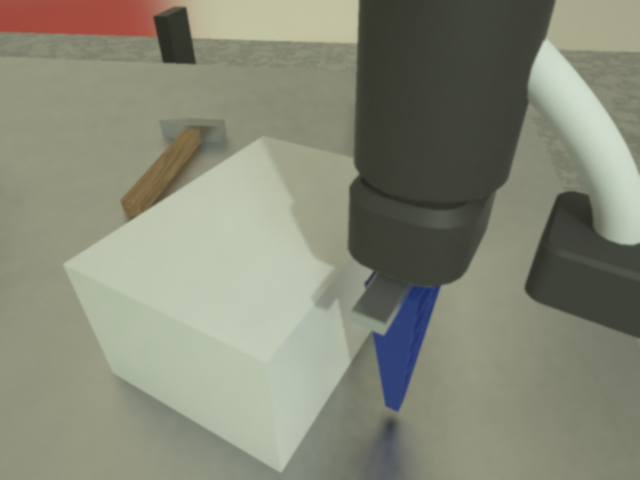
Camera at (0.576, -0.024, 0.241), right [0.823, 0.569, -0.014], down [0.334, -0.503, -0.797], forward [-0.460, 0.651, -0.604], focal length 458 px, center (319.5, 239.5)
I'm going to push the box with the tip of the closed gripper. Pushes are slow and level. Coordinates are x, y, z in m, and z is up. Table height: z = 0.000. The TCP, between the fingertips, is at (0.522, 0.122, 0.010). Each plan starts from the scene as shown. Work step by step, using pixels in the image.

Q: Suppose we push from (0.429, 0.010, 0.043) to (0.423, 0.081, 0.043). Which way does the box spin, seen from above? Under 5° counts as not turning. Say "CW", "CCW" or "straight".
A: Center of mass: (270, 270)
Path: (105, 440) to (208, 335)
The line of the push goes through the center of mass.
That leaves almost no lever to turn it.
Answer: straight

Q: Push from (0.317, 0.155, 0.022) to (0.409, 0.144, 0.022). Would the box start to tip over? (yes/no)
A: Center of mass: (270, 270)
Path: (186, 237) to (264, 289)
The push is 0.022 m up, and the edge of the base is 0.066 m past the center of mass.
Tipping takes table friction over about 3.0, and most tables have less.
Answer: no

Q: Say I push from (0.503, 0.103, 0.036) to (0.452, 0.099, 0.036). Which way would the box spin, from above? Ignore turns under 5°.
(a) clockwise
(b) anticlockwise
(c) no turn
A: Center of mass: (270, 270)
Path: (350, 383) to (269, 345)
Looking along the push, its line passes 0.045 m left of the center of mass.
Pushing on the left turns it clockwise.
Answer: a

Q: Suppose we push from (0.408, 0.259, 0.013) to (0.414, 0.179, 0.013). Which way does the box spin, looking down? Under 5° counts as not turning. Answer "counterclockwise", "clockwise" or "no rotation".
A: Center of mass: (270, 270)
Path: (350, 220) to (301, 274)
Looking along the push, its line passes 0.001 m right of the center of mass.
That leaves almost no lever to turn it.
Answer: no rotation

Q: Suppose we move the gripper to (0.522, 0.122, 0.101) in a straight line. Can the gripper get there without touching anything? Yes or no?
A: Path of the gripper's tip: (394, 403) to (411, 285)
Height above the table: 0.010 m to 0.101 m
Nothing is in the way.
Answer: Yes
